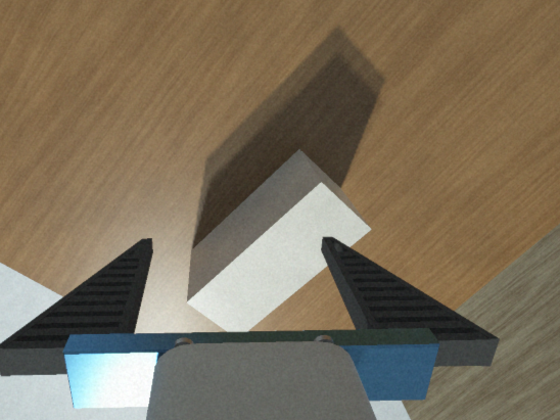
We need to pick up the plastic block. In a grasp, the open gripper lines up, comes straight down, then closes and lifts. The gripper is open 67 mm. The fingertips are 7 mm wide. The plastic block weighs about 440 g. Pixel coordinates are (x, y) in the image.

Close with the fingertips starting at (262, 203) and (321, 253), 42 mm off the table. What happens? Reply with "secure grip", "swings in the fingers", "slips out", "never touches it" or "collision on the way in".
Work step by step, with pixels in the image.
Way in: clear.
The fingers overlap it by 24 mm from their tips.
Width at the pads: 53 mm
Once gripped, the pads press on it head-on.
Weight: about 440 g
Center of mass: (269, 241), 23 mm horizontally from the middle of where it's gripped
The pads can hold that.
Answer: secure grip
